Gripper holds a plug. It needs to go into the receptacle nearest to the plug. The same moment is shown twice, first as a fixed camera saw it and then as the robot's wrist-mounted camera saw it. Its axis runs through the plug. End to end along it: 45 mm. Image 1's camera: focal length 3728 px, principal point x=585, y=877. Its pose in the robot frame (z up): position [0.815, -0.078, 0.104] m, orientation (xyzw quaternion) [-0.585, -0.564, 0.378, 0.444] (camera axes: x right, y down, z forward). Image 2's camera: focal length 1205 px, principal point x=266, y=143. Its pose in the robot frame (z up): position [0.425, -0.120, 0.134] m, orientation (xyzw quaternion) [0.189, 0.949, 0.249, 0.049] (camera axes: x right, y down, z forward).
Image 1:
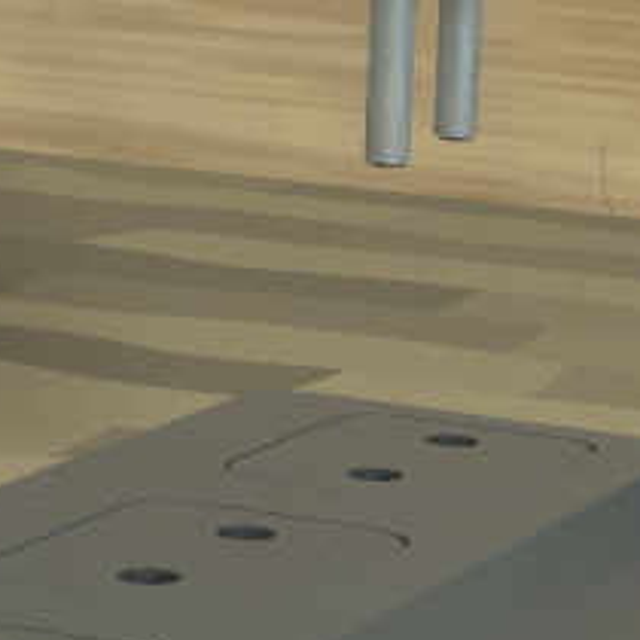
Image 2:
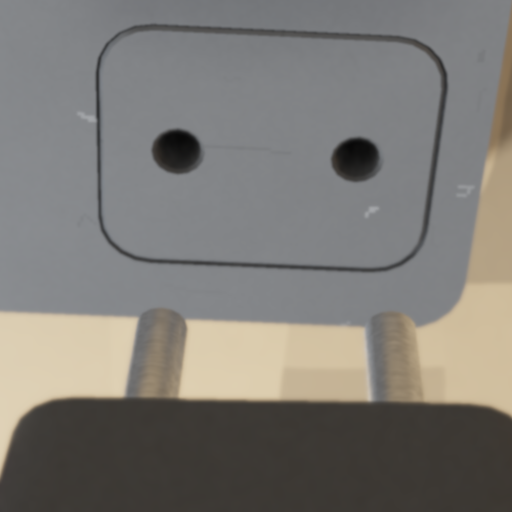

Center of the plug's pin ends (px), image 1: x=421, y=151
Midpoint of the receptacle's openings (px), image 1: x=414, y=457
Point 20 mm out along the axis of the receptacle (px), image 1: x=423, y=257
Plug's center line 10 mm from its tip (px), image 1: x=426, y=47
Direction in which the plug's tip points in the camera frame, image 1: [-0.06, 0.94, 0.35]
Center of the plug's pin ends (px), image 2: x=275, y=326
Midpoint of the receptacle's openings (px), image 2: x=267, y=155
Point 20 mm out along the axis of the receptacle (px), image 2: x=268, y=264
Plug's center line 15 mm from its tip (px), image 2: x=272, y=456
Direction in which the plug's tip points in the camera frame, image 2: [0.02, -0.50, 0.87]
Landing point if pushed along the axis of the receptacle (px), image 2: x=273, y=148
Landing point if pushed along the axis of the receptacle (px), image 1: x=408, y=455
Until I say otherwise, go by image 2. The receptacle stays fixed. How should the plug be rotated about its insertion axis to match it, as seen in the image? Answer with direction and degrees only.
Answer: clockwise 3 degrees
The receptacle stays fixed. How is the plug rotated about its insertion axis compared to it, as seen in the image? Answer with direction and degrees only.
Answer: counterclockwise 3 degrees
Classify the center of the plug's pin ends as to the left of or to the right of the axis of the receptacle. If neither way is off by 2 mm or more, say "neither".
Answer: neither
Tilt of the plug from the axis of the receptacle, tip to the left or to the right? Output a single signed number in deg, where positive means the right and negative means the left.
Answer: 1
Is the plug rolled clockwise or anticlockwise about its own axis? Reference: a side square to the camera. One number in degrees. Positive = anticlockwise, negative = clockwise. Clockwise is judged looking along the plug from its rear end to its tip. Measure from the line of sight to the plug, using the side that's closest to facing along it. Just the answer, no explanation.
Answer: 1
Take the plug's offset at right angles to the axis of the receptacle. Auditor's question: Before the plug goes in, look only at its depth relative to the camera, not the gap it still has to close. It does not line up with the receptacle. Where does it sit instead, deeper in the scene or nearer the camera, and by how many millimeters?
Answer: Nearer the camera, 0.9 mm
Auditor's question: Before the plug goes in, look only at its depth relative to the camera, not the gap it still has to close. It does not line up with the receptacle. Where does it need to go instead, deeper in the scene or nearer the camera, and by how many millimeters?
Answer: Deeper in the scene, 0.9 mm
